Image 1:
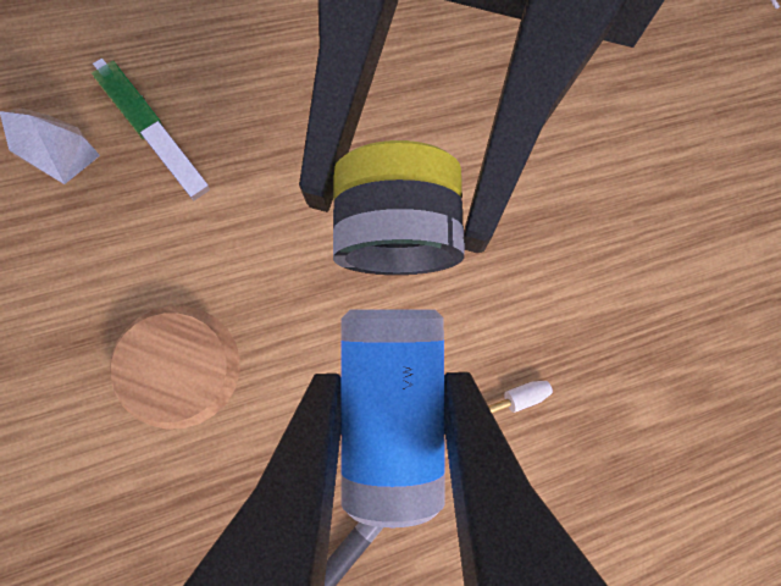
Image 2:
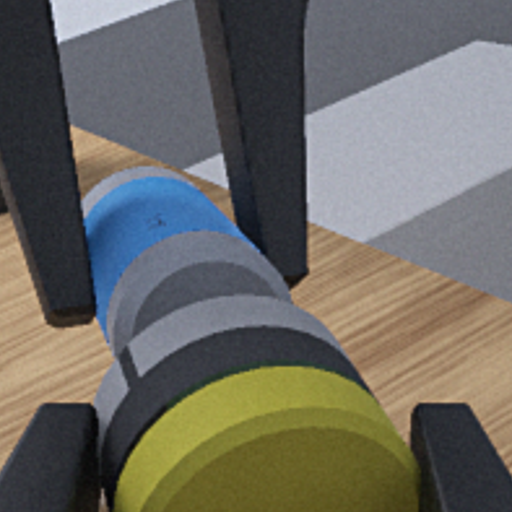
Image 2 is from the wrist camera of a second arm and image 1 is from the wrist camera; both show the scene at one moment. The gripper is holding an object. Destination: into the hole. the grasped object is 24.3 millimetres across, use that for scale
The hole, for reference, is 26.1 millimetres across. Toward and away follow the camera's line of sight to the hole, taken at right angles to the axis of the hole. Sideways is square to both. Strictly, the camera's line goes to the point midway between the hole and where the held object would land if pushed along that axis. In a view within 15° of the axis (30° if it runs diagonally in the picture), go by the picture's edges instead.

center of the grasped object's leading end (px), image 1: (392, 309)
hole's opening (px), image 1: (398, 259)
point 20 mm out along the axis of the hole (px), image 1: (399, 340)
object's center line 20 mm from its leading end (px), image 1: (392, 394)
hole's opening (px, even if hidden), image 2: (223, 413)
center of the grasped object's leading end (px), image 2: (209, 336)
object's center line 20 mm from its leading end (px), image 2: (176, 287)
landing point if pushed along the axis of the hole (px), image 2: (237, 392)
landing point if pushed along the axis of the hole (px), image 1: (391, 256)

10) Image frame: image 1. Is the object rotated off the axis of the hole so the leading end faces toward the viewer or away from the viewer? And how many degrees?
10° toward

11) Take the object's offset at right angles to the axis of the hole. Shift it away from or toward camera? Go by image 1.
Away

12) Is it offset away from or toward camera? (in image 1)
Toward
